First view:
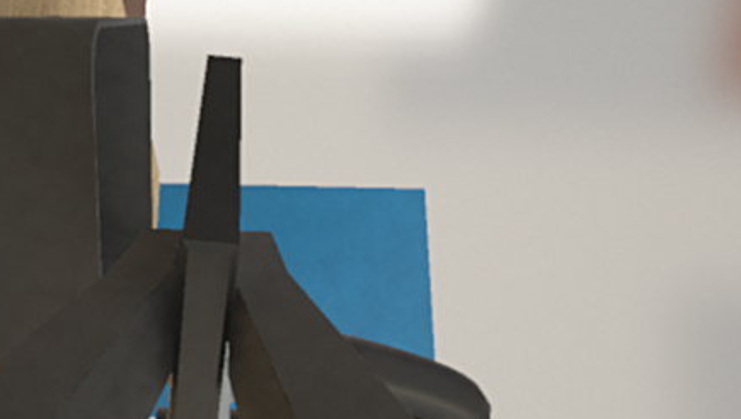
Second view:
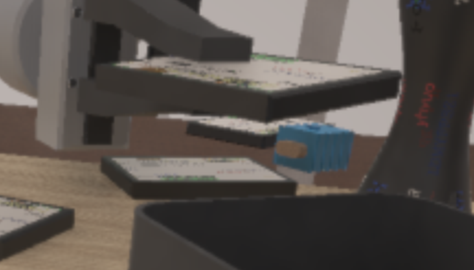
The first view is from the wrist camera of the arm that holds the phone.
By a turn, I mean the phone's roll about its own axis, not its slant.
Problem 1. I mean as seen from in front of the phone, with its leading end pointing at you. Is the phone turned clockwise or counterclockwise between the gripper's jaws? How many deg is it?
4° counterclockwise
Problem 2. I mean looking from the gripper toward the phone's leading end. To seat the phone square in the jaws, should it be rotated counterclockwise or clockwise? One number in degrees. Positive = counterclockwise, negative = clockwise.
4
